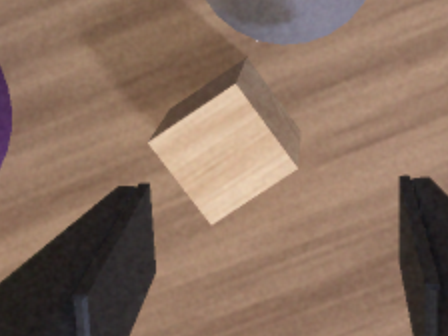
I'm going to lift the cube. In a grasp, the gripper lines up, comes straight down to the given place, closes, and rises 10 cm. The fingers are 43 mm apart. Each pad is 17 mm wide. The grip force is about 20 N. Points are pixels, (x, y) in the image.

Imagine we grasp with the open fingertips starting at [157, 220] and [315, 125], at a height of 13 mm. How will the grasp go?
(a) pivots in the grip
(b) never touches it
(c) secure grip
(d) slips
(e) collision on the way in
c
